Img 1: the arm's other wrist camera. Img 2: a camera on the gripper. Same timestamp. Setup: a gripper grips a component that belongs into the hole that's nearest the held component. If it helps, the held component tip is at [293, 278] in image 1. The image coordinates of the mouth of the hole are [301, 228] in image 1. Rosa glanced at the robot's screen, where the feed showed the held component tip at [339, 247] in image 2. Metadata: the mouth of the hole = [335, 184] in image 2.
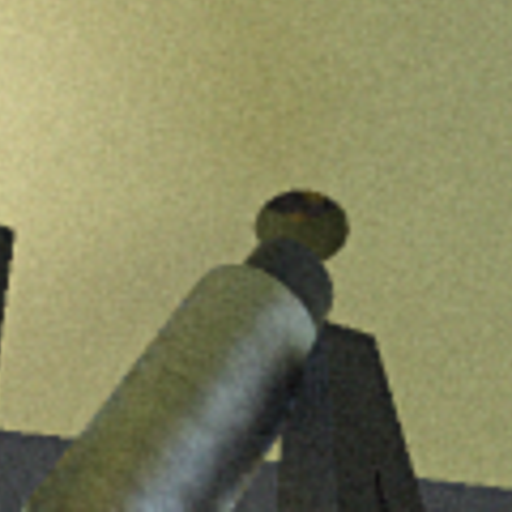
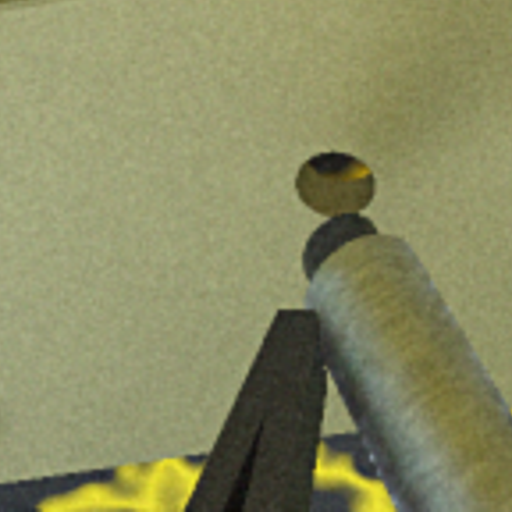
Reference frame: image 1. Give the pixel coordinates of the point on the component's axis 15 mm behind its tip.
[166, 457]
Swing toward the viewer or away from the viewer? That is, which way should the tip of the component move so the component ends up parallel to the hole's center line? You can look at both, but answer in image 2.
Toward
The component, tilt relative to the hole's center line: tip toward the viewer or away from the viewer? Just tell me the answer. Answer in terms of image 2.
Away
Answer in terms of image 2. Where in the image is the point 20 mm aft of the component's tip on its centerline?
[450, 451]
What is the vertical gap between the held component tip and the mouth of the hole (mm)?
5.1 mm
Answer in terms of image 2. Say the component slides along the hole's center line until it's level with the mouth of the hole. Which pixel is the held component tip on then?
[348, 195]
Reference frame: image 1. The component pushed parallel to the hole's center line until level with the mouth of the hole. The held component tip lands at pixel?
[293, 213]
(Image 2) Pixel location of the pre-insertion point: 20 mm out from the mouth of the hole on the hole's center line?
[292, 417]
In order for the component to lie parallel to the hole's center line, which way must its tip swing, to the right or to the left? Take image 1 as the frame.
Left
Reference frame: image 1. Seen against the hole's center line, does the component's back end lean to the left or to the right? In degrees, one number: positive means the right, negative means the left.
-27.2
